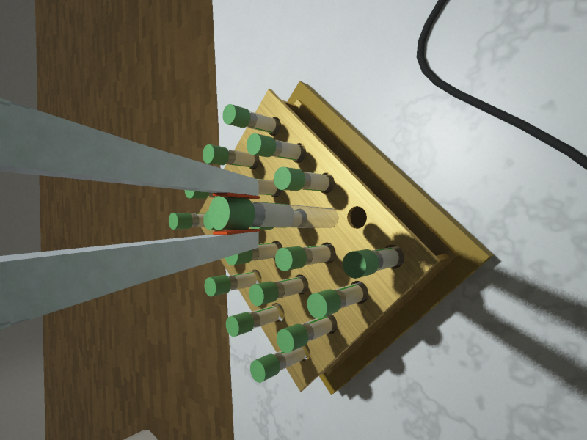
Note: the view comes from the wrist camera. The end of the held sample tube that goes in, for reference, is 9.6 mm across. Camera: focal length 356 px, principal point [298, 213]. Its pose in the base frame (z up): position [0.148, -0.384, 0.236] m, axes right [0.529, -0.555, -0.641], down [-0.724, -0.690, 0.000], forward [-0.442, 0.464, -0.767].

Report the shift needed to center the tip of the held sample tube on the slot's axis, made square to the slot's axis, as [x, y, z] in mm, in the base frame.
[-0.7, 0.8, 0.0]
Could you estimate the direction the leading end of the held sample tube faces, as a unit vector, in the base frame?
[-0.02, -0.03, -1.00]
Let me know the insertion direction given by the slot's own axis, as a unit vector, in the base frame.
[0.00, 0.00, -1.00]
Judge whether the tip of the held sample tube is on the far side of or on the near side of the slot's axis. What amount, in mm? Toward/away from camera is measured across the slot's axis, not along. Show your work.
Leading end at [331, 217], slot at [356, 217]
Gap along the axis ≈ 25.9 mm
Pushed straight in, it lands at [358, 217]
Its miss has a component of 1.8 px to the near side
Scale that way ≈ 1.62 px/mm
Offset = 1.8 / 1.62 = 1.1 mm
Answer: 1.1 mm to the near side
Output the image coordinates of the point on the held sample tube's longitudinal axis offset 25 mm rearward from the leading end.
[297, 216]
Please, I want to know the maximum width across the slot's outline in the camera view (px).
22
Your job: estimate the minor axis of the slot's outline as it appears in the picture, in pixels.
20
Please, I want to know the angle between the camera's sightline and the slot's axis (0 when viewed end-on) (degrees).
31
